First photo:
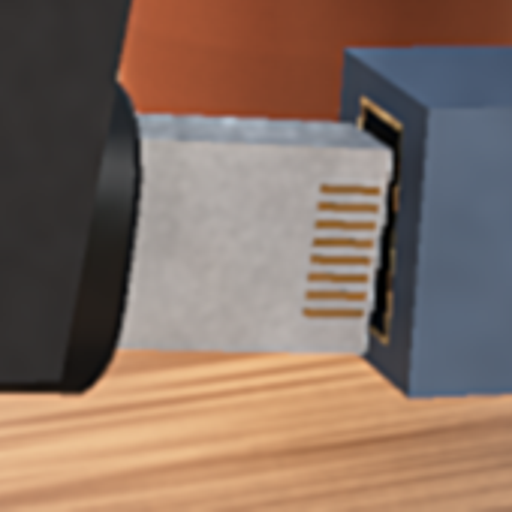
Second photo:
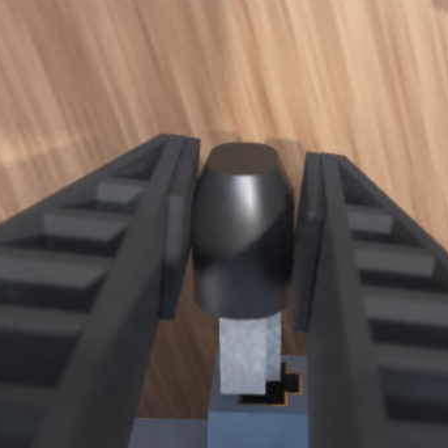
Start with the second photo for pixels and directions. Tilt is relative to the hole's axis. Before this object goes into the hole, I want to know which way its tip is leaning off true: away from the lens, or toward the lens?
Away from the lens

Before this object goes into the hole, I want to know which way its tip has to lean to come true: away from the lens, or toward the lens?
Toward the lens

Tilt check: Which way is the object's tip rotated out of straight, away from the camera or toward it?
The tip is rotated 4° away from the camera.

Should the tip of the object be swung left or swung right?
It should be swung left.

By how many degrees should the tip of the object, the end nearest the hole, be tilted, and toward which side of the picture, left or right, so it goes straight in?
2° to the left

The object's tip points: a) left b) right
b

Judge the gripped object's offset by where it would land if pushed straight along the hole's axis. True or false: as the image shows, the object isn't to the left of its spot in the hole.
False

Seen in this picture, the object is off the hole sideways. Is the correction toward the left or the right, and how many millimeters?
Toward the right, 3.0 mm

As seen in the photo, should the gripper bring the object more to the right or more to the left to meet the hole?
It should bring it more to the right.
